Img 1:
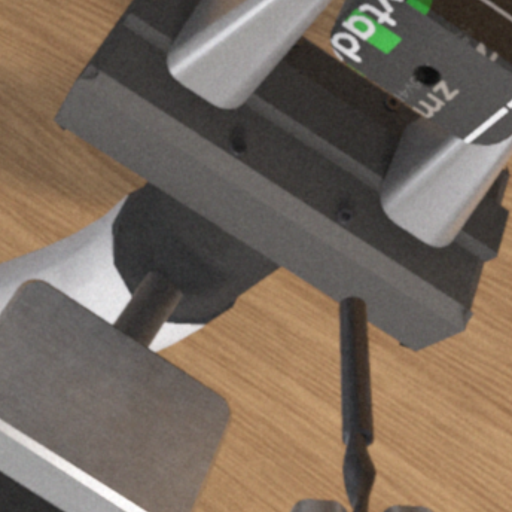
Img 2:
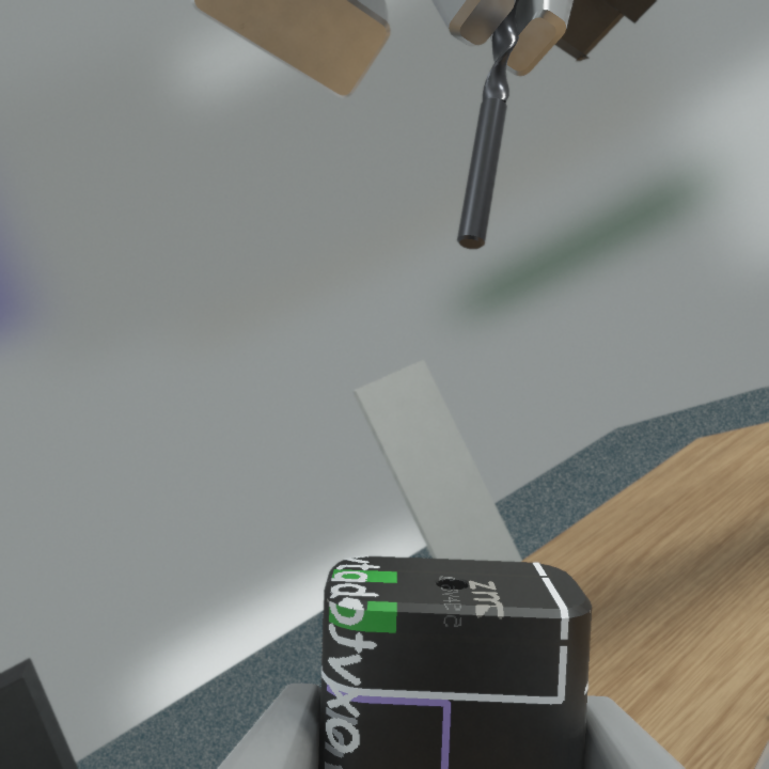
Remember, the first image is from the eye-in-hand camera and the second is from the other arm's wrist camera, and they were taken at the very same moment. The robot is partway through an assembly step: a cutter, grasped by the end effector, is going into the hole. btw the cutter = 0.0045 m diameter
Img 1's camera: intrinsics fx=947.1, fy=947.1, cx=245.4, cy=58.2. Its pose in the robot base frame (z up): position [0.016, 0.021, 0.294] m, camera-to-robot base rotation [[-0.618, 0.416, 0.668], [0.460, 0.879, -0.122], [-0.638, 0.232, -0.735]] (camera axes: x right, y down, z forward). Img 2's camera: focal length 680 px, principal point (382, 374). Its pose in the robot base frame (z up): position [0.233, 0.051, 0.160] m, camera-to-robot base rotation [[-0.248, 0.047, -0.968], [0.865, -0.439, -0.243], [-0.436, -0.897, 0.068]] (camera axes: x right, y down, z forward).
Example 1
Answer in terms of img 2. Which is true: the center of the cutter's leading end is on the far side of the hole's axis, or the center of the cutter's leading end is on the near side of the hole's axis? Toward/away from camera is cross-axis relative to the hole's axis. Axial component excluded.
near side
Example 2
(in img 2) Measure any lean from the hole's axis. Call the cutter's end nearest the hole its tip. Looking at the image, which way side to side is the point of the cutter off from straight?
Left
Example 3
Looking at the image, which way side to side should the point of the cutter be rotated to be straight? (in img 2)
Right
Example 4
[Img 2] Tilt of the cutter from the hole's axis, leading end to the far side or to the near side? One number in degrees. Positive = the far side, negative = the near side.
-18
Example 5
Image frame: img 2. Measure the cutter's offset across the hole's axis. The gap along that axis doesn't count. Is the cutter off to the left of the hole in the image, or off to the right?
It's off to the right.
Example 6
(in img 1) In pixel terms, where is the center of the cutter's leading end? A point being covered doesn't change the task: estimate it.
(352, 304)
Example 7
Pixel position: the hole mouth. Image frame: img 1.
(426, 76)
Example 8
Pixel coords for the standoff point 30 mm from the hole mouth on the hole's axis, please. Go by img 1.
(392, 183)
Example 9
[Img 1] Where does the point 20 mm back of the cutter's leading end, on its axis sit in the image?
(356, 406)
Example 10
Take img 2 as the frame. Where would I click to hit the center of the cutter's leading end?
(470, 244)
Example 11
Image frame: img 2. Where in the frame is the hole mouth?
(452, 583)
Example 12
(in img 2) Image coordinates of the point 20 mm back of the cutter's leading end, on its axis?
(489, 134)
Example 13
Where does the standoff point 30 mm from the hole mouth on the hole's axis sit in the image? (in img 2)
(459, 403)
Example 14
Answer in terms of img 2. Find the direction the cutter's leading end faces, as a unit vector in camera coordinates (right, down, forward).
[-0.18, 0.95, -0.24]
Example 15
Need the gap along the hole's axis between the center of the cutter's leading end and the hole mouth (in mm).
55.7 mm
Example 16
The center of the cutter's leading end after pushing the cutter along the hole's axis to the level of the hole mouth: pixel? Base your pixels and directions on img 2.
(456, 587)
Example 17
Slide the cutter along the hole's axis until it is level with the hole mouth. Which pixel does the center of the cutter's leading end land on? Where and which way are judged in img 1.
(423, 83)
